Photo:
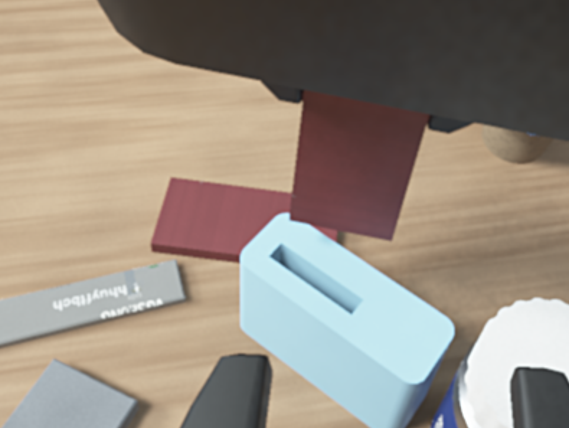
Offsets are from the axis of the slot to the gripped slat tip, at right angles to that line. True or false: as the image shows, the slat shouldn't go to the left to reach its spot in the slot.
False
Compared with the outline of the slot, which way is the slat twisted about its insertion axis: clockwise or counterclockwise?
It's twisted counterclockwise.
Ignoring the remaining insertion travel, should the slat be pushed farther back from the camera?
No.
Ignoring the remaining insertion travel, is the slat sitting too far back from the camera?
Yes.
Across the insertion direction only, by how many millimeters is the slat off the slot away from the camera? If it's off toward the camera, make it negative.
+9 mm
